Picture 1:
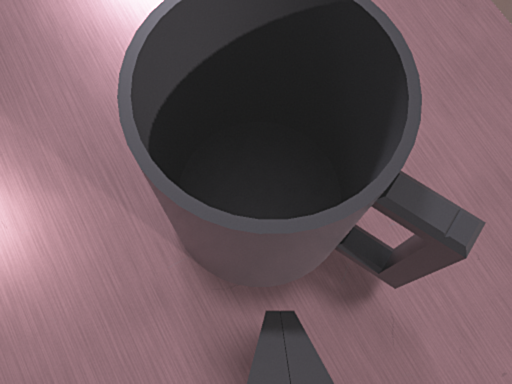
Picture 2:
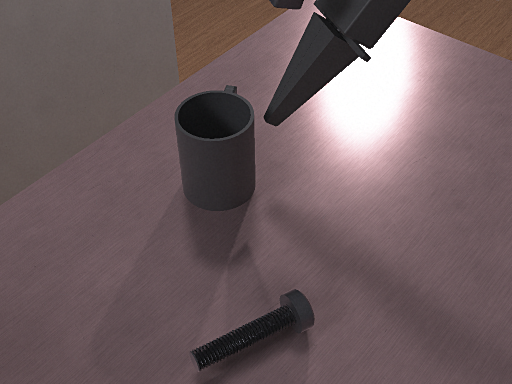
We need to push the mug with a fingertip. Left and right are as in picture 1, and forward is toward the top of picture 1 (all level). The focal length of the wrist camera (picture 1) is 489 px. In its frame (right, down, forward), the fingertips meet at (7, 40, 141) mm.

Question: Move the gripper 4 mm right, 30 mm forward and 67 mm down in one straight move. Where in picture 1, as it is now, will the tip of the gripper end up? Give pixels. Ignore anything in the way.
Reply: (277, 268)

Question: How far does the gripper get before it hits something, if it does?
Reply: About 40 mm

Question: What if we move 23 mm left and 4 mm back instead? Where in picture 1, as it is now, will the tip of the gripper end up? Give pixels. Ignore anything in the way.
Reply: (198, 348)

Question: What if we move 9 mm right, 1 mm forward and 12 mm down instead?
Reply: (306, 329)

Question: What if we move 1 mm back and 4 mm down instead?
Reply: (277, 337)

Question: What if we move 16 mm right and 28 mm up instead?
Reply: (353, 326)
